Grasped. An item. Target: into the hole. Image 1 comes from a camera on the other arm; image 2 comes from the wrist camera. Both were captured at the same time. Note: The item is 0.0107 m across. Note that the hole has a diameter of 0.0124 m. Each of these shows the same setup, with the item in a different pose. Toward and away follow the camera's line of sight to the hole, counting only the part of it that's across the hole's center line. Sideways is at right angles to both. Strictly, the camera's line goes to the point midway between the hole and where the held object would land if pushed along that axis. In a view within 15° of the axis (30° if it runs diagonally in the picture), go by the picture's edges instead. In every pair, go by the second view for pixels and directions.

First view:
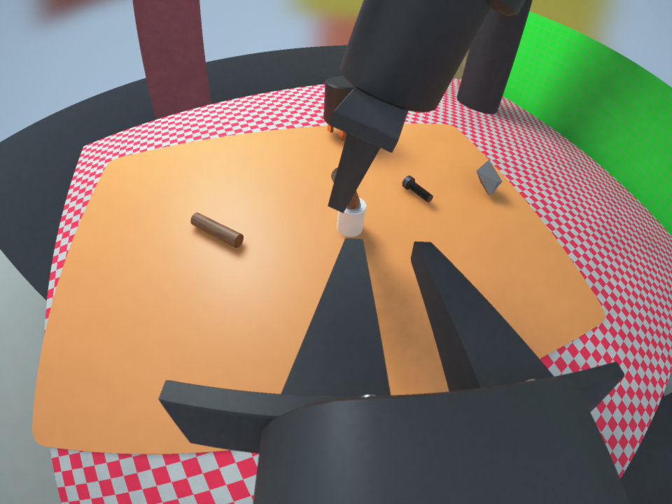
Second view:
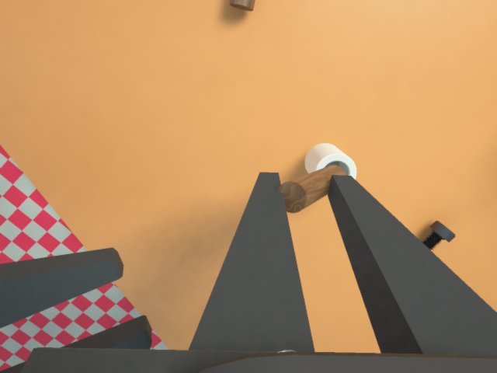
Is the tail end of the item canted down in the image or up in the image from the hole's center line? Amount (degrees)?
up, 6 degrees

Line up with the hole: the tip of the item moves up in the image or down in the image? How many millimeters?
down, 0.1 mm
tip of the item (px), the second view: x=333, y=176
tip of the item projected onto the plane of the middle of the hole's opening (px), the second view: x=331, y=174
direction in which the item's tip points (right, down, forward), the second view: [0.52, -0.17, 0.84]

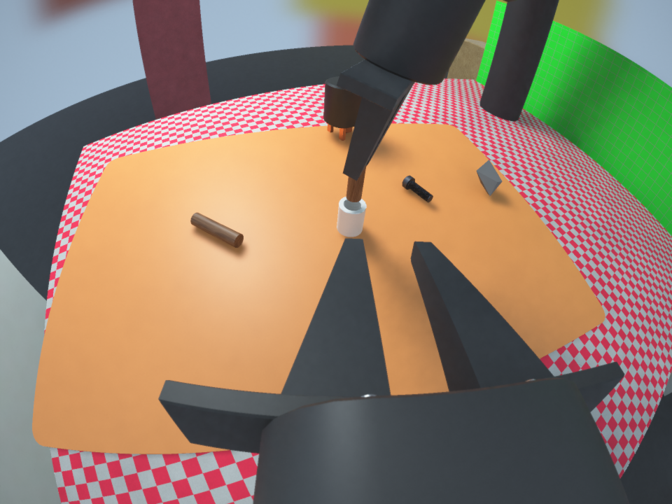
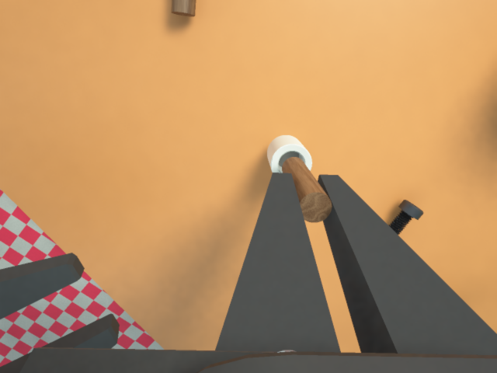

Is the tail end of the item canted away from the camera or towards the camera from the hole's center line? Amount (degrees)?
0 degrees

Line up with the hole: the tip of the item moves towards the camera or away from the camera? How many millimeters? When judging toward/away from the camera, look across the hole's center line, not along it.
0.0 mm
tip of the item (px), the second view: x=293, y=168
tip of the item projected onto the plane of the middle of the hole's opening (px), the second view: x=291, y=164
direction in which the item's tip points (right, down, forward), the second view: [-0.02, -0.33, 0.94]

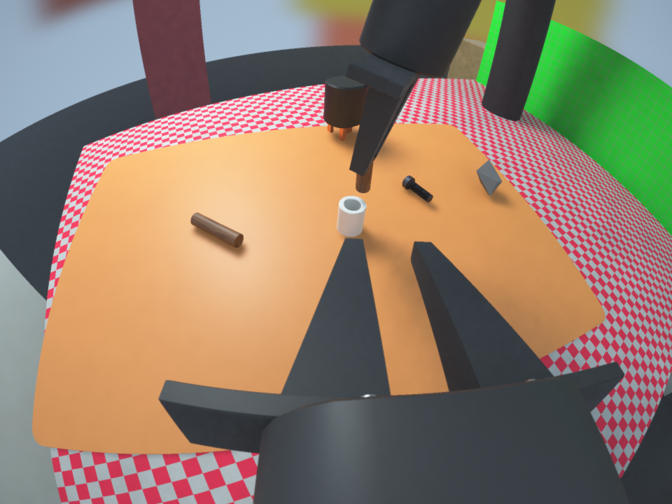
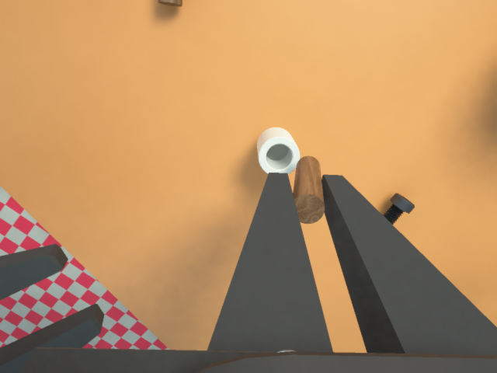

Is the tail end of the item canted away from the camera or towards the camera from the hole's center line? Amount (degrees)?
towards, 4 degrees

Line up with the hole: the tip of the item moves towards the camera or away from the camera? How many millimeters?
towards, 7.9 mm
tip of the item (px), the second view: x=308, y=167
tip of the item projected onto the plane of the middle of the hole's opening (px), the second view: x=305, y=162
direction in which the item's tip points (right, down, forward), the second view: [0.17, -0.35, 0.92]

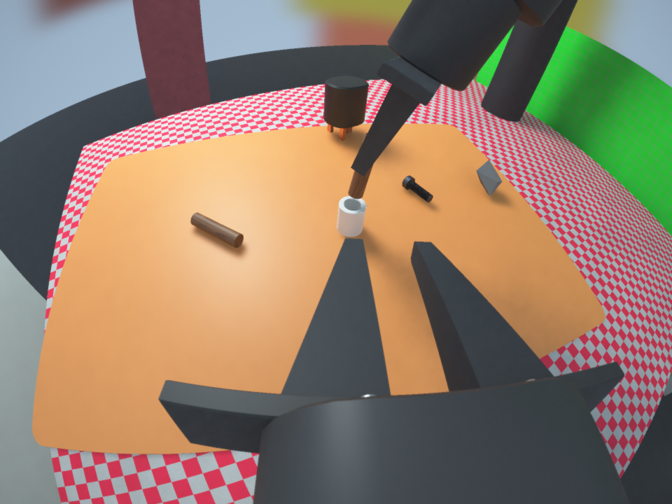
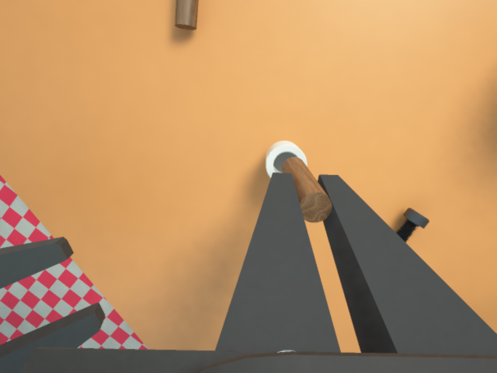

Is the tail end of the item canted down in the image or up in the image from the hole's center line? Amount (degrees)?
down, 7 degrees

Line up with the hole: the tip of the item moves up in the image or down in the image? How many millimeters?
up, 0.2 mm
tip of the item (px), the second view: x=293, y=168
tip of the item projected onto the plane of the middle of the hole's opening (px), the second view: x=292, y=165
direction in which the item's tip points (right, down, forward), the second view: [-0.02, -0.33, 0.94]

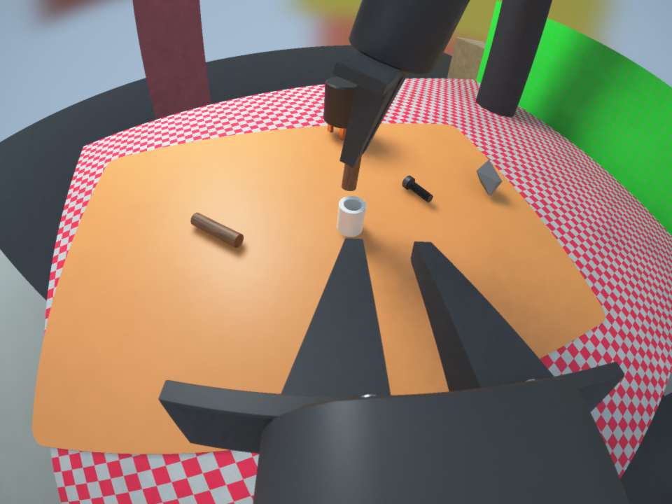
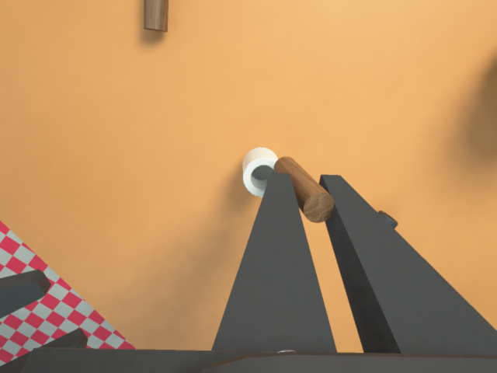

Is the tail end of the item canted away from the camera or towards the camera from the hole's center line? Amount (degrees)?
away, 3 degrees

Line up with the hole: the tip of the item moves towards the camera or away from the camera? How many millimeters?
away, 3.5 mm
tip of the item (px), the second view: x=285, y=167
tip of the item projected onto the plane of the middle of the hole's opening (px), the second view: x=283, y=164
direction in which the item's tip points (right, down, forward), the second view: [-0.14, -0.33, 0.93]

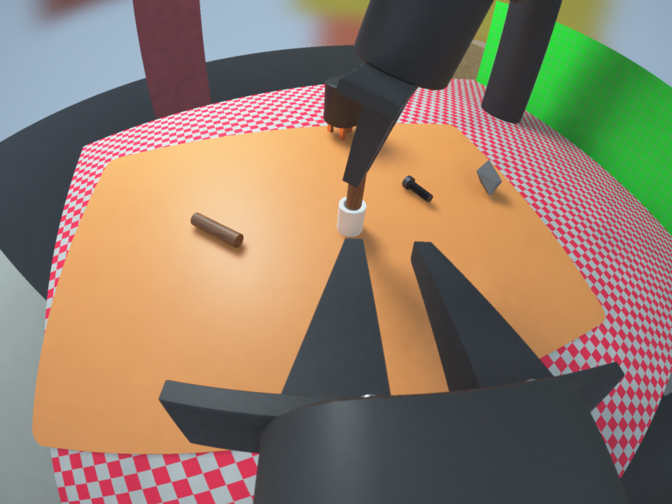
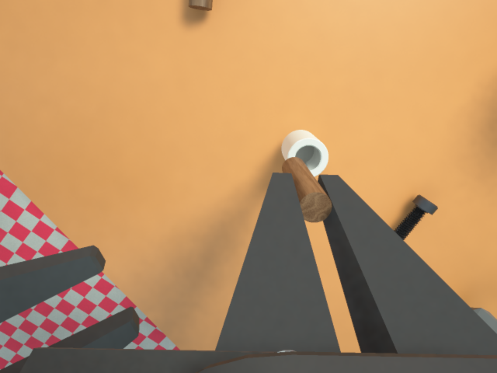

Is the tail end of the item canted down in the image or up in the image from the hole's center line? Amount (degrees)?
0 degrees

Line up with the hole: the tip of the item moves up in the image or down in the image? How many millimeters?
up, 2.6 mm
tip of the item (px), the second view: x=293, y=168
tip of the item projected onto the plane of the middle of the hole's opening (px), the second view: x=291, y=164
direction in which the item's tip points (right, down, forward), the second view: [-0.02, -0.33, 0.94]
